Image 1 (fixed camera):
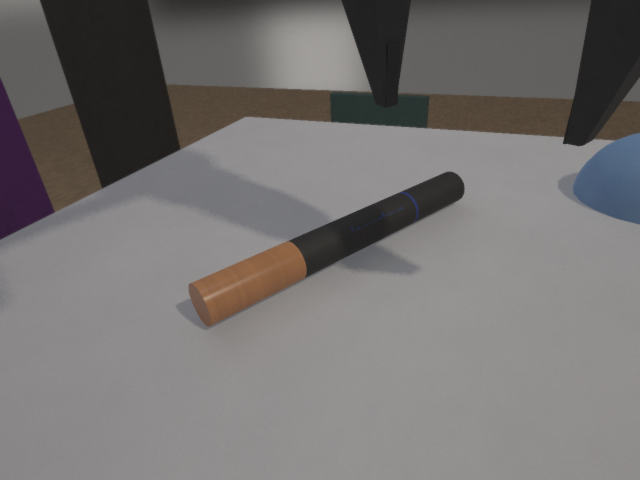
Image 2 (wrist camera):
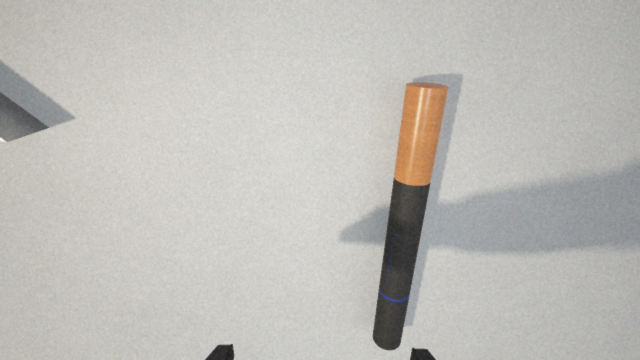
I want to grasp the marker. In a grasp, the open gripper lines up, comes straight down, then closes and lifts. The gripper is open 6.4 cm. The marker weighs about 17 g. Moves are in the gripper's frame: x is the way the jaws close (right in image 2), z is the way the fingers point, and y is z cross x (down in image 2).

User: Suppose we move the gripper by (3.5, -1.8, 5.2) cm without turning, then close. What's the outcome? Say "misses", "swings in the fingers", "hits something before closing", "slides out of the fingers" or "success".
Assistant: success

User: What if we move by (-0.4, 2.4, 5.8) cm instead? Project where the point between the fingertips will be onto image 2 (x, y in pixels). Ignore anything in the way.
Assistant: (315, 288)

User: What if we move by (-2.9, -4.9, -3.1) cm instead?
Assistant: (186, 318)

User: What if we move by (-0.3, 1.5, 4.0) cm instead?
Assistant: (315, 301)
